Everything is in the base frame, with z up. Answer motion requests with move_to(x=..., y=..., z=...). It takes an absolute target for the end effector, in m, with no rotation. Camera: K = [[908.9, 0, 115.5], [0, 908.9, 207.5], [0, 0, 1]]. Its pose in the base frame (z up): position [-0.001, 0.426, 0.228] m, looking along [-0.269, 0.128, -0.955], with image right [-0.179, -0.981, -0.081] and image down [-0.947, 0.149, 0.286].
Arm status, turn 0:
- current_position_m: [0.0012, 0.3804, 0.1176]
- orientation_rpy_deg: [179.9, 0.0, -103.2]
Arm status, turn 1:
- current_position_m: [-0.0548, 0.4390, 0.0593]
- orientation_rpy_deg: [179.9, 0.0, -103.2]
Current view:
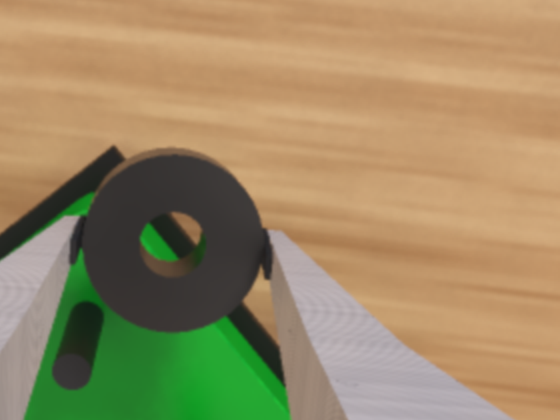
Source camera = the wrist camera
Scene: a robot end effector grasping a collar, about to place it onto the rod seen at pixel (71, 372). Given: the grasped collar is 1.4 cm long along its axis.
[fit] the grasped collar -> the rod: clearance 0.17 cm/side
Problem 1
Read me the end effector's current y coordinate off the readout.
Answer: 0.4390
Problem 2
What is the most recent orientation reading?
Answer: [179.9, 0.0, -103.2]
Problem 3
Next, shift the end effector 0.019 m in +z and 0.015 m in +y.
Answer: move_to(x=-0.0548, y=0.4540, z=0.0783)
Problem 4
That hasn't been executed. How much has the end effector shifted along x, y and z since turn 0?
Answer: [-0.0560, 0.0586, -0.0583]
